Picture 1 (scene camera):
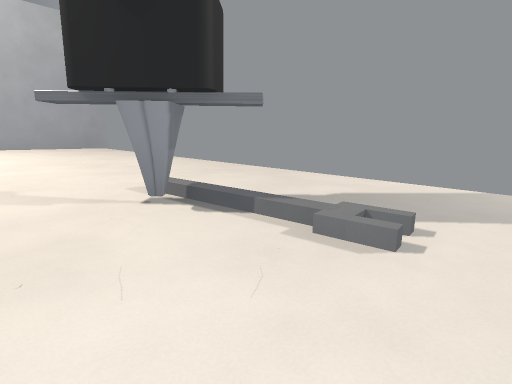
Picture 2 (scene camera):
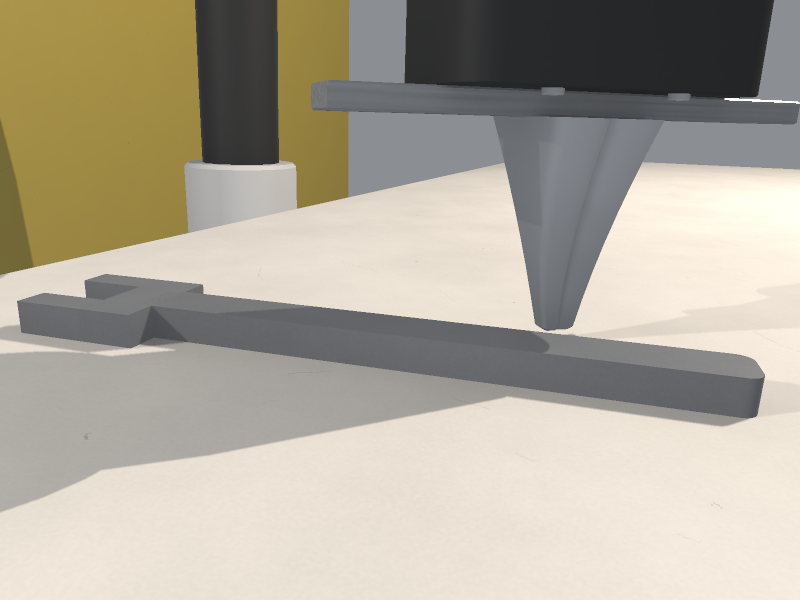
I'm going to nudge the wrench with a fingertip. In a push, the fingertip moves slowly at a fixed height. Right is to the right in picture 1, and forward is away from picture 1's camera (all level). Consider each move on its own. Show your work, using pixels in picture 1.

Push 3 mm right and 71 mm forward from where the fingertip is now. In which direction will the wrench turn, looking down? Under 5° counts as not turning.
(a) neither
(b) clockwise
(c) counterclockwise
Center of mass: (252, 201)
Path: (157, 195) to (187, 179)
Looking along the push, its line passes 61 mm left of the center of mass.
Pushing on the left turns it clockwise.
Answer: b

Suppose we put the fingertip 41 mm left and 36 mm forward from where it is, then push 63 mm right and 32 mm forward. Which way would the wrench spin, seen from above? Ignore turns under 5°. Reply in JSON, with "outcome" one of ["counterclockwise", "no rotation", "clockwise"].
Center of mass: (252, 201)
Path: (118, 185) to (209, 180)
Looking along the push, its line passes 89 mm left of the center of mass.
Pushing on the left turns it clockwise.
Answer: {"outcome": "clockwise"}

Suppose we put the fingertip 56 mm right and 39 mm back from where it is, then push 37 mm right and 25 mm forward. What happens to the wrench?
Center of mass: (252, 201)
Path: (243, 213) to (308, 203)
Looking along the push, its line passes 19 mm right of the center of mass.
Pushing on the right turns it counterclockwise.
Answer: It slides, and turns counterclockwise by about 20° (seen from above).
